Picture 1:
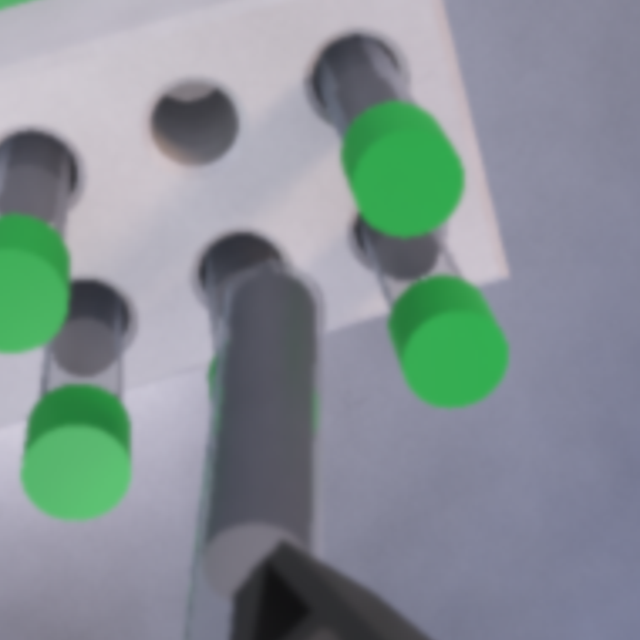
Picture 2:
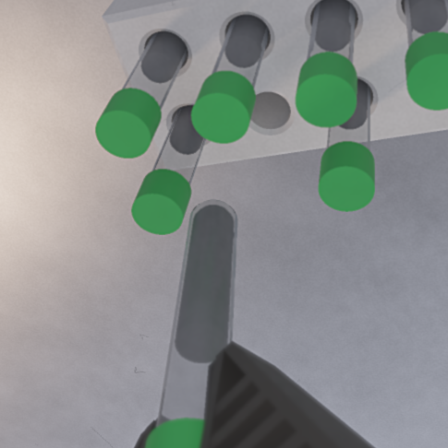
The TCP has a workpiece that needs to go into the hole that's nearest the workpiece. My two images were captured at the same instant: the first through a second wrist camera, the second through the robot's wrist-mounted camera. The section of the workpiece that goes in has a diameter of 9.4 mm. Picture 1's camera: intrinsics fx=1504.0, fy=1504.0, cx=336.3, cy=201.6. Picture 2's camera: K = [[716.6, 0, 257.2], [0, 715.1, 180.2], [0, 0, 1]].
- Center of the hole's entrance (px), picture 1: [195, 127]
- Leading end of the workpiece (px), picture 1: [274, 300]
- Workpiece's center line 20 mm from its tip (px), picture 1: [265, 430]
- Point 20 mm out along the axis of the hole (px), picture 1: [202, 185]
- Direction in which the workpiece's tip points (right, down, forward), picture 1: [0.00, -0.48, 0.88]
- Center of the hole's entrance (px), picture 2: [268, 113]
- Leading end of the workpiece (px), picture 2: [213, 218]
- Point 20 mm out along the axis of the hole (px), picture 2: [258, 158]
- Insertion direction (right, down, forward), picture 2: [0.13, -0.59, 0.80]
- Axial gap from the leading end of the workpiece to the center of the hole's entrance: 45.2 mm
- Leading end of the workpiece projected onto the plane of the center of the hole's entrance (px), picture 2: [246, 103]
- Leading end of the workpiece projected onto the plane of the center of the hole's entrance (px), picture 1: [241, 145]
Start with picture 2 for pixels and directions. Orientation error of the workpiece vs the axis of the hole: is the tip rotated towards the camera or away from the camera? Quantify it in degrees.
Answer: 9° away
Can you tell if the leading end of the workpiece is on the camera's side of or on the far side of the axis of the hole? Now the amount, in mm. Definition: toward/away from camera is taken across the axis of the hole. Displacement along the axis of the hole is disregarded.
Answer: 1.2 mm to the camera's side
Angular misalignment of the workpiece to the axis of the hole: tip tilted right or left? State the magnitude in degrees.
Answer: 5° left
